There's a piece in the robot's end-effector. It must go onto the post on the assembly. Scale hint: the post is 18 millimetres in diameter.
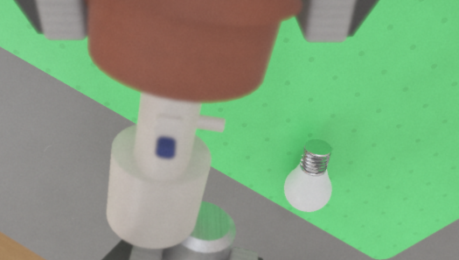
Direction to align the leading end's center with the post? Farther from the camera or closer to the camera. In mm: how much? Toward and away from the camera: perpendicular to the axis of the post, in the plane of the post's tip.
2 mm farther
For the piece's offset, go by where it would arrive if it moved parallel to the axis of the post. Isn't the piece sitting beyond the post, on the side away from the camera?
No
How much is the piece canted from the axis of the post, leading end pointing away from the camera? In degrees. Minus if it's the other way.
0.0
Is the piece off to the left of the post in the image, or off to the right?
It's off to the left.
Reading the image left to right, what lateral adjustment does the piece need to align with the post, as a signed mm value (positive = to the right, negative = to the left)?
+14 mm
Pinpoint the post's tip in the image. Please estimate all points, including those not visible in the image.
x=204, y=220
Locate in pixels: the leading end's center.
x=151, y=214
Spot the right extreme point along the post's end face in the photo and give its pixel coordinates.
x=230, y=225
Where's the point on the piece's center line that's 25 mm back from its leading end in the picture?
x=164, y=136
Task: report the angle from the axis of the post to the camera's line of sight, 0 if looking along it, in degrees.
44.6
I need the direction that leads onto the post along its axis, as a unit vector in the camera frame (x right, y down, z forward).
[-0.18, 0.78, 0.60]
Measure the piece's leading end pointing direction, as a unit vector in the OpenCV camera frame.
[-0.18, 0.78, 0.60]
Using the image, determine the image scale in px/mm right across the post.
3.8
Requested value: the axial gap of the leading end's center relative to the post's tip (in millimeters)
0
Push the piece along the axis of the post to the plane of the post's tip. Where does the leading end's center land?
x=151, y=214
